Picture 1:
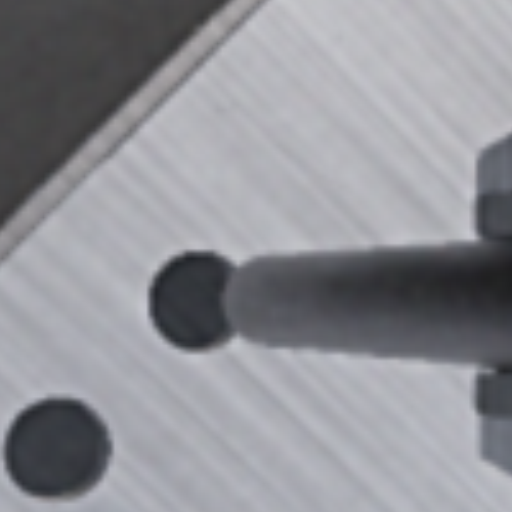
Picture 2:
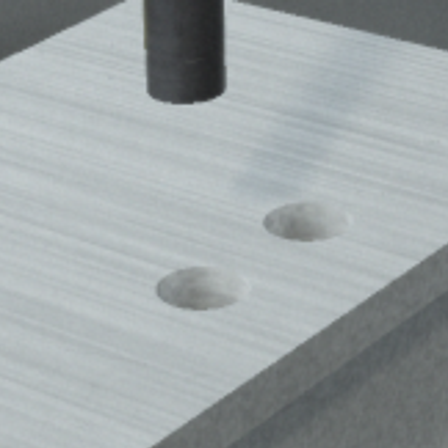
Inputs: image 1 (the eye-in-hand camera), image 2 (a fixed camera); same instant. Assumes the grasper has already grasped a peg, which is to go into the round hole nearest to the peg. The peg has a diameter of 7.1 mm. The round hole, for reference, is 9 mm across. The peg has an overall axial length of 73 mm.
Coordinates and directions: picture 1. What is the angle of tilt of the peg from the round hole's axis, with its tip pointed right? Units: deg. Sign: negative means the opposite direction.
0
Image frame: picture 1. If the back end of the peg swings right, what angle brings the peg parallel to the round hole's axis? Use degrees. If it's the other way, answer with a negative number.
0
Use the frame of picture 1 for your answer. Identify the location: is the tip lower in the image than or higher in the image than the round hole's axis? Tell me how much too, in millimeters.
0.0 mm
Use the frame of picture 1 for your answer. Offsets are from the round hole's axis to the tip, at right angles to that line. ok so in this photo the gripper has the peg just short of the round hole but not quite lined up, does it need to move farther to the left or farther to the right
farther to the left
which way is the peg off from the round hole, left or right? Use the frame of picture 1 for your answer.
right
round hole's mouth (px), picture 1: [199, 301]
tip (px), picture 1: [268, 300]
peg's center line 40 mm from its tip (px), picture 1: [447, 302]
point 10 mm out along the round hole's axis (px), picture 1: [227, 301]
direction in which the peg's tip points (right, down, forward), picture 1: [-0.40, 0.02, 0.92]
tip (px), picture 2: [186, 88]
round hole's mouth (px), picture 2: [202, 287]
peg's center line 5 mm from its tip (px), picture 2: [184, 34]
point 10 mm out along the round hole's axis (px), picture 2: [199, 190]
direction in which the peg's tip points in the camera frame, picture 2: [0.05, 0.80, 0.60]
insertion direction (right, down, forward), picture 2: [0.05, 0.80, 0.60]
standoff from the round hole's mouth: 19.9 mm
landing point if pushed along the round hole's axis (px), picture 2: [193, 288]
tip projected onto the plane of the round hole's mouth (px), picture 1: [208, 301]
